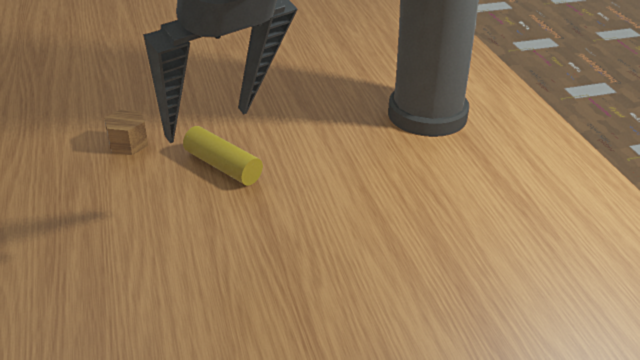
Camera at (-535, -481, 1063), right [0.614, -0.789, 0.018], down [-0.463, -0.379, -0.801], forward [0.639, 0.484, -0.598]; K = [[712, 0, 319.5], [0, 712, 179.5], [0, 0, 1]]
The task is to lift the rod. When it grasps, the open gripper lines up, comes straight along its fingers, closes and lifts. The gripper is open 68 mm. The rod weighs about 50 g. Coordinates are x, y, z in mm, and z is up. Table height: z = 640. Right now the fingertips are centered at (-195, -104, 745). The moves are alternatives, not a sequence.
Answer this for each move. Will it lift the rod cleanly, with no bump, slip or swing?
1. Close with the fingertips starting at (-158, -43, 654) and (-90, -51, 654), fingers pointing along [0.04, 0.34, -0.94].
Yes.
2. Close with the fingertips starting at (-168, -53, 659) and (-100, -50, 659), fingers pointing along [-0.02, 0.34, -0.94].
Yes.
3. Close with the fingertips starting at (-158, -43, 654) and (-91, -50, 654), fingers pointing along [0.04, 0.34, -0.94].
Yes.
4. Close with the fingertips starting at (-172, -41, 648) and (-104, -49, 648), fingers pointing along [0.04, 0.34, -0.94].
Yes.
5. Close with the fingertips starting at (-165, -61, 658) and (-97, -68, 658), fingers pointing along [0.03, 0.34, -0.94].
Yes.
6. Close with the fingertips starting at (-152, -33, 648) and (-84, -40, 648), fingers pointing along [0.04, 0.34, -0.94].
Yes.
